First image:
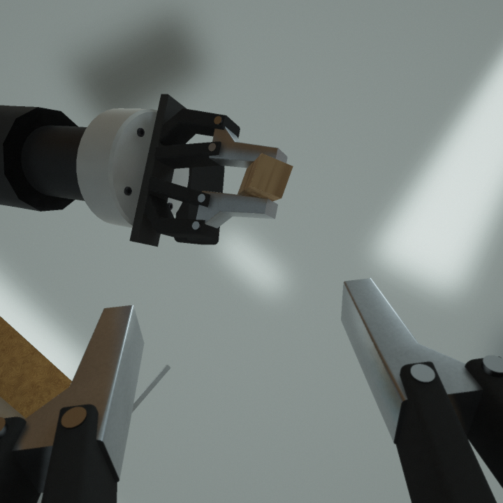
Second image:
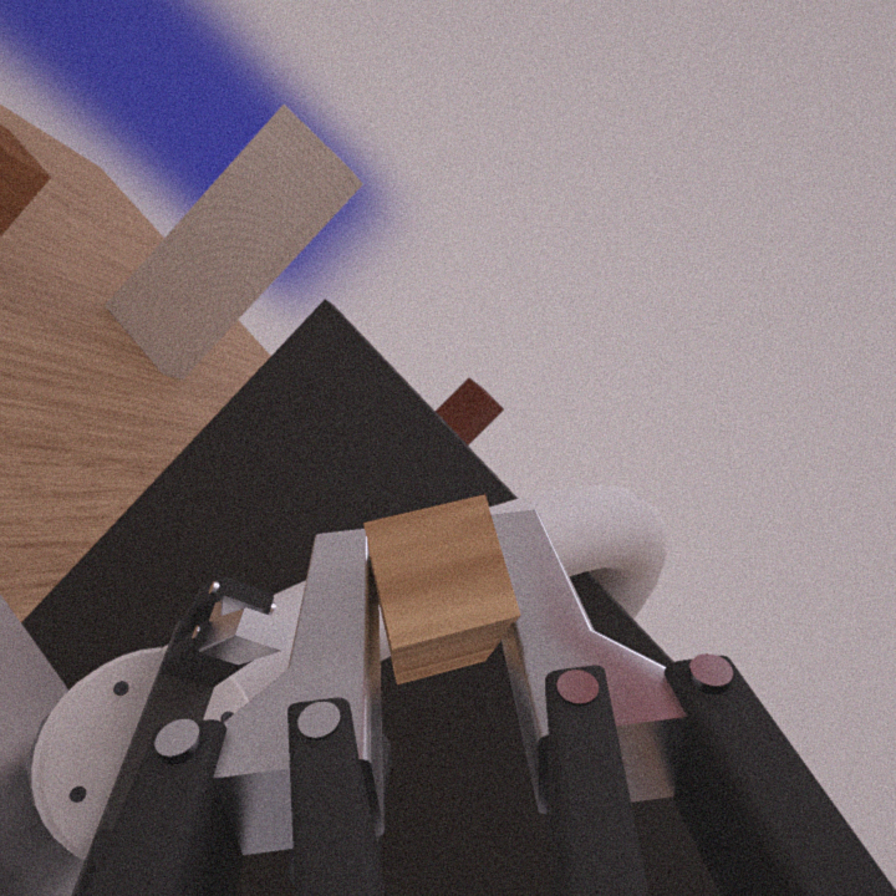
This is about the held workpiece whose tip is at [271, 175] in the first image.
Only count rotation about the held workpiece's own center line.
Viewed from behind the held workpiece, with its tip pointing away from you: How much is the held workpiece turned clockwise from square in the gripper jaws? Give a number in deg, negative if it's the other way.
-8
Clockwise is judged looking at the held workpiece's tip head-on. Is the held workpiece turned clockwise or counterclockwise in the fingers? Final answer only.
Clockwise
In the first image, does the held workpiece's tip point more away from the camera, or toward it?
Toward
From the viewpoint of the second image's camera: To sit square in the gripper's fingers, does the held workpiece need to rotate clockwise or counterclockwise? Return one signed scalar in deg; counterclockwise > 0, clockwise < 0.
-8
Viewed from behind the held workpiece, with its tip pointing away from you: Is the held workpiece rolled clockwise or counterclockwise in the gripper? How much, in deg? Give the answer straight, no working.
Counterclockwise, 8°
